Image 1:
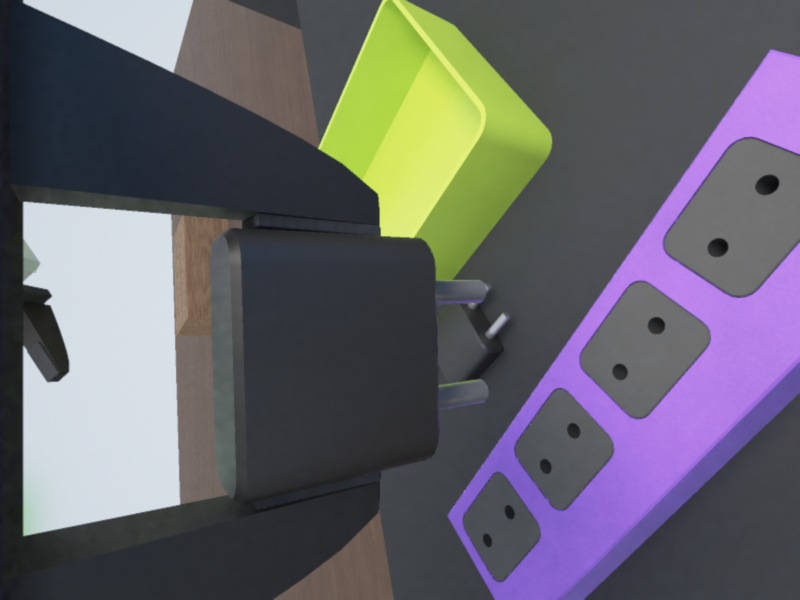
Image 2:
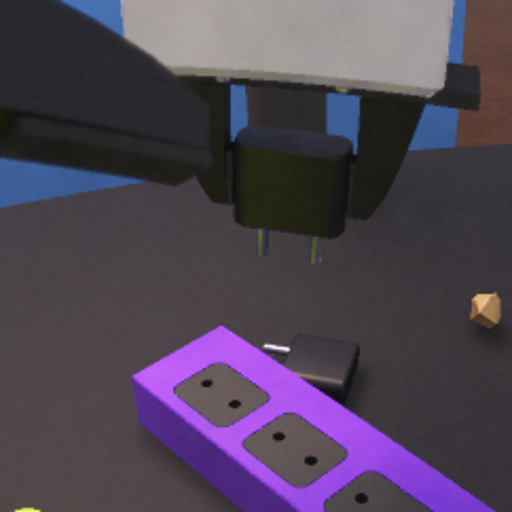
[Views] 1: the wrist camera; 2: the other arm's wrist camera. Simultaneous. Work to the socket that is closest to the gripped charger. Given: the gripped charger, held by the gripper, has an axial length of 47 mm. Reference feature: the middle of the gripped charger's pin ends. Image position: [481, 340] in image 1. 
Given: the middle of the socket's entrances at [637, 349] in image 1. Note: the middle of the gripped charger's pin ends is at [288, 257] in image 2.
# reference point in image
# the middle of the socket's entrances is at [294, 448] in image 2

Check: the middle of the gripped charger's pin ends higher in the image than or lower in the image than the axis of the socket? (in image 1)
Higher
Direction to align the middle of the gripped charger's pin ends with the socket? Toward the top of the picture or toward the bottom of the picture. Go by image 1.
Down
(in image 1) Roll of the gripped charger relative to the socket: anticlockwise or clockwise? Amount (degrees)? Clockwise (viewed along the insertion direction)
Anticlockwise, 37°
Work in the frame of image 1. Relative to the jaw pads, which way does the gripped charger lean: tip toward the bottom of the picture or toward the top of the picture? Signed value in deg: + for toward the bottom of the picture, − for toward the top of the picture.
-2
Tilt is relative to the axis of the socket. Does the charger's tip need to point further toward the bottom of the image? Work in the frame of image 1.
Yes
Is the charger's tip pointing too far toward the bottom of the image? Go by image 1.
No
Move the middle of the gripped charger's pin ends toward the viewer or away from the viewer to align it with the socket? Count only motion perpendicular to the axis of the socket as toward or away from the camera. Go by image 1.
Away
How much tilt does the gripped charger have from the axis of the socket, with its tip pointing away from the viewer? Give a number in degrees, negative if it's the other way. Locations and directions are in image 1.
-4
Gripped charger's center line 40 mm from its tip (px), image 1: [275, 359]
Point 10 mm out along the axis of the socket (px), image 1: [619, 349]
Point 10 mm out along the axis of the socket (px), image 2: [294, 430]
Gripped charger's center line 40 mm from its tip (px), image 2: [293, 159]
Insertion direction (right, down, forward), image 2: [0.05, 0.69, 0.72]
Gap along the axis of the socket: 81 mm
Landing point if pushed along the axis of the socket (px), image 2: [292, 424]
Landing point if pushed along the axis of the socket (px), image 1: [684, 341]
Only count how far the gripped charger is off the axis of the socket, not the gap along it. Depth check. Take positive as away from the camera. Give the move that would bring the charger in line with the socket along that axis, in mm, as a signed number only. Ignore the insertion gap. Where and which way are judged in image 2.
-14
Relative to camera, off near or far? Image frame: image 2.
Far
